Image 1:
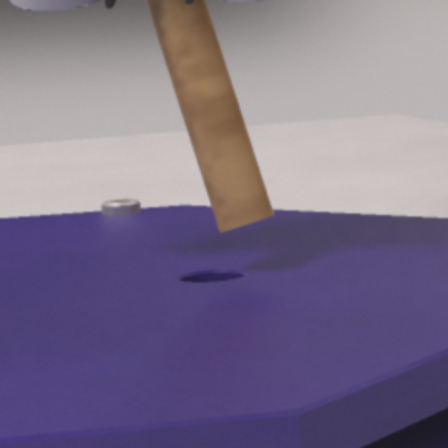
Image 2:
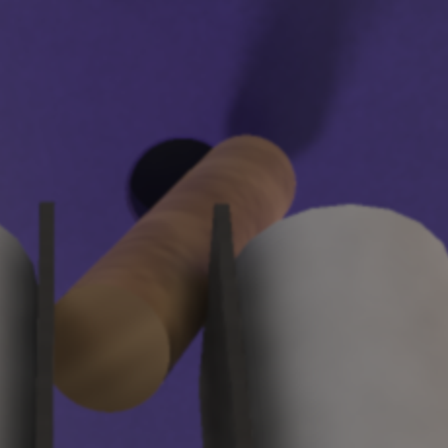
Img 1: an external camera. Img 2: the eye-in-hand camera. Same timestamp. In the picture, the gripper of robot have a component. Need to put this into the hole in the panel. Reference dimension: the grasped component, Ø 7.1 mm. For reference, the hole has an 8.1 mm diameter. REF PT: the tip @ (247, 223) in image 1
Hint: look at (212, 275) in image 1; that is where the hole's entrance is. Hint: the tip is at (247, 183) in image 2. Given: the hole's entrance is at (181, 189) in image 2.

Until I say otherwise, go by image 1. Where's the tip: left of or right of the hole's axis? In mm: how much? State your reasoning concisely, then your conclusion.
Tip at (247, 223), hole at (212, 275)
Gap along the axis ≈ 6.0 mm
Pushed straight in, it lands at (249, 271)
Its miss has a component of 37.9 px right
Scale that way ≈ 8.09 px/mm
Offset = 37.9 / 8.09 = 4.7 mm
Answer: right, 4.7 mm

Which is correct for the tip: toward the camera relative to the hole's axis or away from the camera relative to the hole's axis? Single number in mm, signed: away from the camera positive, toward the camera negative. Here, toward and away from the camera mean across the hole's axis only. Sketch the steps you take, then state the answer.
Image 1: tip at (247, 223), hole at (212, 275)
Image 2: tip at (247, 183), hole at (181, 189)
Let g be the gap along the axis, d the offset away from image 1's camera, and s the offset to the right in image 1
s ≈ 4.7 mm
In image 1 it looks 6.1 mm out along the axis: 0.98 g + 0.17 d = 6.1
In image 2 it looks 0.5 mm out along the axis: 0.31 g - 0.95 d + 0.04 s = 0.5
Solving: g = 5.9 mm, d = 1.6 mm
Answer: 1.6

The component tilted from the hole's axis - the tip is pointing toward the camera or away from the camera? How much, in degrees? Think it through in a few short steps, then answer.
If it were straight, the component would be seen about 82° from end-on
It's seen about 89° from end-on
Its tail end leans 89 - 82 = 7° away from the camera, so its tip points toward the camera
Answer: toward, 7°

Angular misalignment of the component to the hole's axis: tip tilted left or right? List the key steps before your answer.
Tip at (247, 223)
20 mm back along its center line: (198, 71)
If it were straight, that would be at (238, 63)
The difference has a component of 40.6 px left
At about 8.09 px/mm, that's 40.6 / 8.09 = 5.0 mm
Its tail end leans asin(5.0 / 20) = 14° that way, so its tip points right
Answer: right

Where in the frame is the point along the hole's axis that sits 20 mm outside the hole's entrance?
(202, 114)

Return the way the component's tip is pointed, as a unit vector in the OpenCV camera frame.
[0.31, 0.95, -0.02]

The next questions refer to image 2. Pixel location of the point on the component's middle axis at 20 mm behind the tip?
(191, 248)

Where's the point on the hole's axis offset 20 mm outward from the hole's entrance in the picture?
(199, 279)

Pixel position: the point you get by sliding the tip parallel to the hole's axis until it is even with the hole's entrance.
(239, 160)

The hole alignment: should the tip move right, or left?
left
